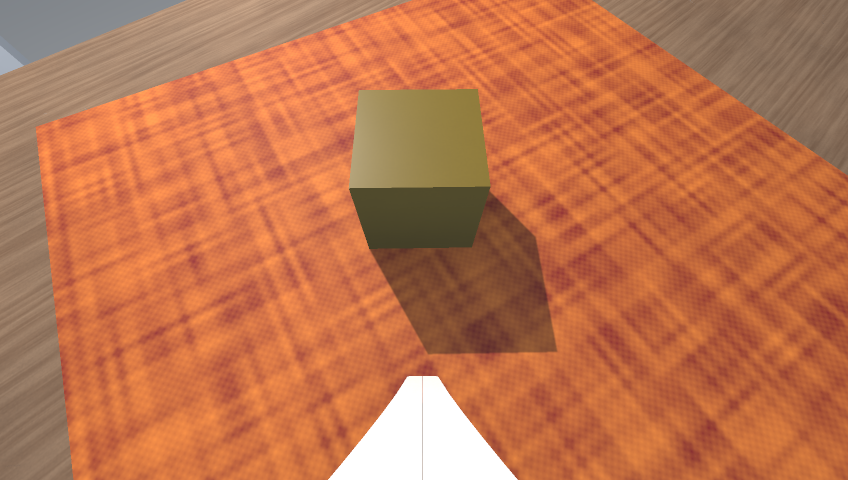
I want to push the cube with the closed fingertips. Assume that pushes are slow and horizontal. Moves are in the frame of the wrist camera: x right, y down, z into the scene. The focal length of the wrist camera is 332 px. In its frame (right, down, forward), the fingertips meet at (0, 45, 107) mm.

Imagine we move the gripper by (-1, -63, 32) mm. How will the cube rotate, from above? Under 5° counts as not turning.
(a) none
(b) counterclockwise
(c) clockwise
a

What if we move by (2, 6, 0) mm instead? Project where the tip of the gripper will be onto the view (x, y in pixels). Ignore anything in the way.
(430, 397)
